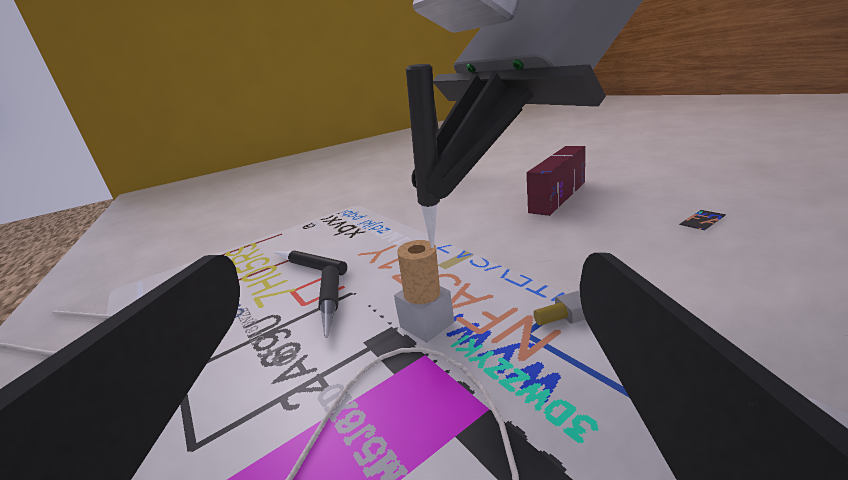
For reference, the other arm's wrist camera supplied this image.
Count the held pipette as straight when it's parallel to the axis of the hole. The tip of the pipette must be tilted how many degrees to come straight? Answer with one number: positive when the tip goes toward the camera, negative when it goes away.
+3°
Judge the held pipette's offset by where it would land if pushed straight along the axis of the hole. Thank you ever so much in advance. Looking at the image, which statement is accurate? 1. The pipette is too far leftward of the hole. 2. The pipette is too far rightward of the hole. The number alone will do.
2
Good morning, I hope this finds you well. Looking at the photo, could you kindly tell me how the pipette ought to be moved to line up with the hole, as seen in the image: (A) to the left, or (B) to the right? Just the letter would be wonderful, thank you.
A
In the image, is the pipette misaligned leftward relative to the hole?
No
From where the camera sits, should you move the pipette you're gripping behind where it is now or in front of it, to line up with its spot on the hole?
Behind
